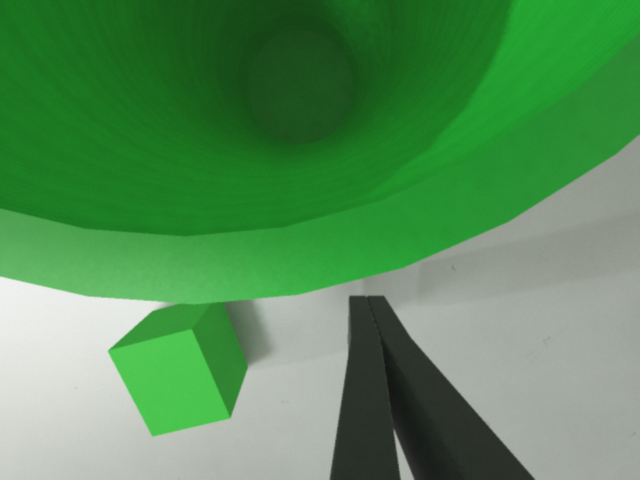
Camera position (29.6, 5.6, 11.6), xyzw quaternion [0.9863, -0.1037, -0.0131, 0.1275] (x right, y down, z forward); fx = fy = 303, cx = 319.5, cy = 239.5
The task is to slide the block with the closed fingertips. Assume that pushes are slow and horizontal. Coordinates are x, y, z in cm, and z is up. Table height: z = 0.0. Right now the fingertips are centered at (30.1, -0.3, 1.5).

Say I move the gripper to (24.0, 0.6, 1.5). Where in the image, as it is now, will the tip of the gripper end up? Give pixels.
(200, 328)

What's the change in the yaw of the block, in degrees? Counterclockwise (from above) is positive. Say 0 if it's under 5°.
20

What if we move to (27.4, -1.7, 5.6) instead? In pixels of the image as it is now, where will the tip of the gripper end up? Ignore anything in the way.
(292, 466)

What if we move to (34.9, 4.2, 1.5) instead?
(487, 168)

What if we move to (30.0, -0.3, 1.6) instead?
(363, 320)

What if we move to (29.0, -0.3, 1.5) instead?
(335, 324)

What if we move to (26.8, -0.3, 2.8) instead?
(274, 357)
